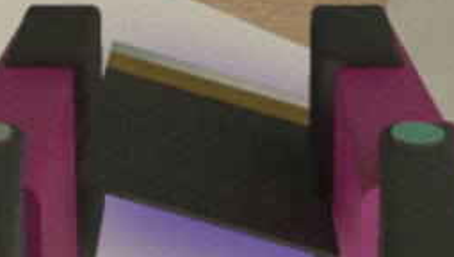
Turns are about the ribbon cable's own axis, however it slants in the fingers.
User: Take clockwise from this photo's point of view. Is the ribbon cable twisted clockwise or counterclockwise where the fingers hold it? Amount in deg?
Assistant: Clockwise, 17.2 degrees

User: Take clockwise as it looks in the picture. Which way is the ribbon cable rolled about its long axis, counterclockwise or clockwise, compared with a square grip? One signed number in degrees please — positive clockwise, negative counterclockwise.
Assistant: +17.2
